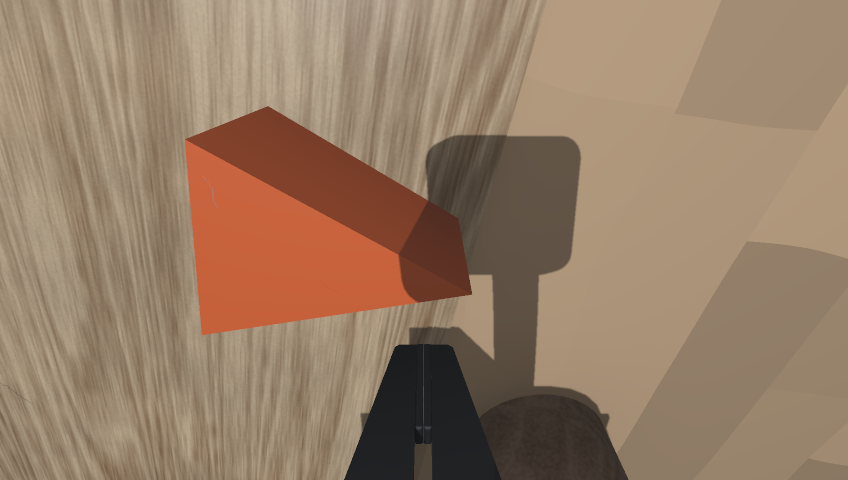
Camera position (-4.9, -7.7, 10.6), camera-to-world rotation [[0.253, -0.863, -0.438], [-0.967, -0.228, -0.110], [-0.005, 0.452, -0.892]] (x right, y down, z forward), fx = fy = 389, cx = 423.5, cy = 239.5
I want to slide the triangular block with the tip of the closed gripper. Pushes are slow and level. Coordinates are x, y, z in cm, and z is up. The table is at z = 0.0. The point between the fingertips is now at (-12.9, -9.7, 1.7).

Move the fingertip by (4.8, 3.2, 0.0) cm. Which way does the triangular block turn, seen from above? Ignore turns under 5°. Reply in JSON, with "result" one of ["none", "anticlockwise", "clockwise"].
{"result": "anticlockwise"}

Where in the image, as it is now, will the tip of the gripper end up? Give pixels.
(345, 176)

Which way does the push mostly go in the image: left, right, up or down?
up
